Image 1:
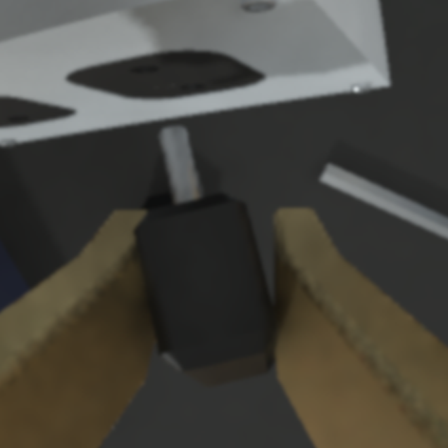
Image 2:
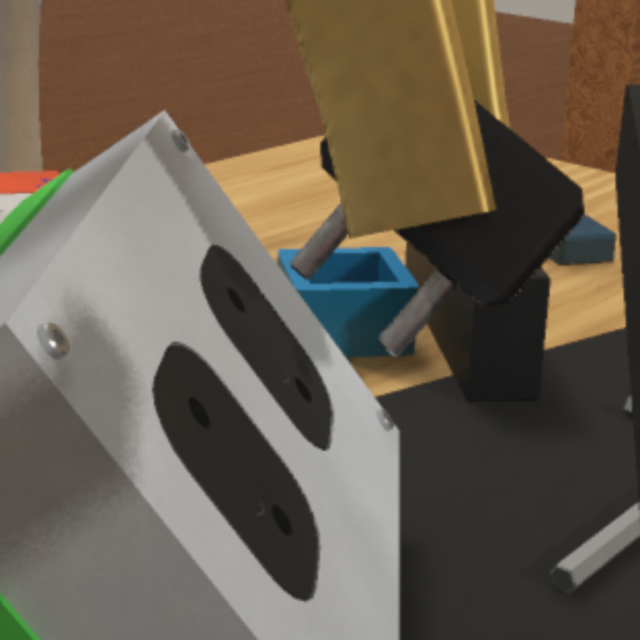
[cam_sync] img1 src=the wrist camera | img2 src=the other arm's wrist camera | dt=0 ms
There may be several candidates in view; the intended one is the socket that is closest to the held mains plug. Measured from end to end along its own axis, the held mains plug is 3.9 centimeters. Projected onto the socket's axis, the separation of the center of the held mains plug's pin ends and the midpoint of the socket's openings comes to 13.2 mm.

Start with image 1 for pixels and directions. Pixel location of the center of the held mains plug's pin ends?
(179, 153)
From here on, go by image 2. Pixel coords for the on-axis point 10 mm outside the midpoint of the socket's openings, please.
(320, 313)
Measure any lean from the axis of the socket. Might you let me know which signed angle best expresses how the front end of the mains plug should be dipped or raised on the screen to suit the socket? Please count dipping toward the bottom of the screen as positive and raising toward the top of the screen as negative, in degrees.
-17°
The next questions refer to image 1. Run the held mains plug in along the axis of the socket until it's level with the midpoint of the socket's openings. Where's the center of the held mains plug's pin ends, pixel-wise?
(174, 80)
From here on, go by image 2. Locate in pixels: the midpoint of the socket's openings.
(269, 345)
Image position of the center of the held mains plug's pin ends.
(341, 311)
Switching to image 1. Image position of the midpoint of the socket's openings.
(170, 78)
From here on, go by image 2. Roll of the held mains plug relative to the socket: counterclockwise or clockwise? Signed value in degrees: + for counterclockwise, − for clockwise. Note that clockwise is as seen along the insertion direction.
-21
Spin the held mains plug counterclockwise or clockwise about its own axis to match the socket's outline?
Counterclockwise
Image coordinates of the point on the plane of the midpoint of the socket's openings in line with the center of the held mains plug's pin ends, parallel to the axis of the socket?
(275, 353)
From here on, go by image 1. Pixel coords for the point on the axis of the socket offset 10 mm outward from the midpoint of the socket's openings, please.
(175, 134)
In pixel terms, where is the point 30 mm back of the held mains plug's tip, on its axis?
(218, 317)
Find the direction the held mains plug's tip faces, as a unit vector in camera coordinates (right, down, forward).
[-0.22, -0.89, 0.39]
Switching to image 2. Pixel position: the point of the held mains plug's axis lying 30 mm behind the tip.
(462, 169)
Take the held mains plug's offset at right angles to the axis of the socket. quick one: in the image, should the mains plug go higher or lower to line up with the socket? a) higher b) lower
a
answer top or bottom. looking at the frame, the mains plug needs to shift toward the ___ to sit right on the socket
top
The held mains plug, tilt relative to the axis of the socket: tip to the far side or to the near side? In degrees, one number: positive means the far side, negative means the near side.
-11
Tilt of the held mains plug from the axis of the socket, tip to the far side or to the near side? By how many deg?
Near side, 11°
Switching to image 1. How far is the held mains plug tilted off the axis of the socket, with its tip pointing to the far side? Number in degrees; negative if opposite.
19
